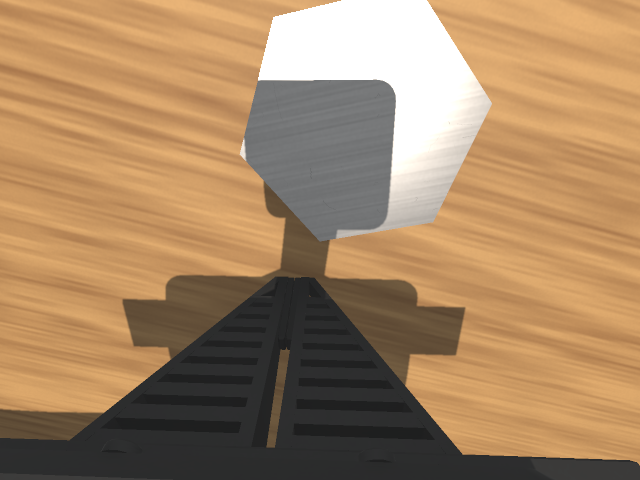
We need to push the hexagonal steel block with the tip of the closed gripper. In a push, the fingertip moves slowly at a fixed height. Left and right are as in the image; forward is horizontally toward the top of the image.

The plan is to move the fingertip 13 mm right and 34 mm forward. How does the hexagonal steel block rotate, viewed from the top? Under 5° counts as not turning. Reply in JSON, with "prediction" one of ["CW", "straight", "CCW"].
{"prediction": "straight"}

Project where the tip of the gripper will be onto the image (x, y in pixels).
[339, 173]

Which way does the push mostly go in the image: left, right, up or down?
up

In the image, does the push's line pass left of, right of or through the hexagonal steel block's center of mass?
Through it
